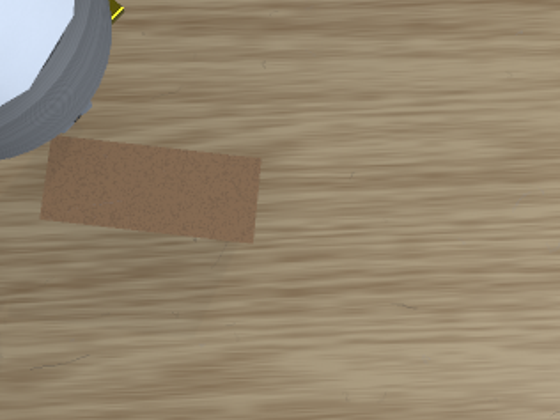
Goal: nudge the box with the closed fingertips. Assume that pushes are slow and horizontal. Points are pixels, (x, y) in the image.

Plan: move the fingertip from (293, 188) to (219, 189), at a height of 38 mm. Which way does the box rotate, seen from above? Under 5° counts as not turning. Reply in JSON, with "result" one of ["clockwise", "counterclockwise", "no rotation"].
{"result": "no rotation"}
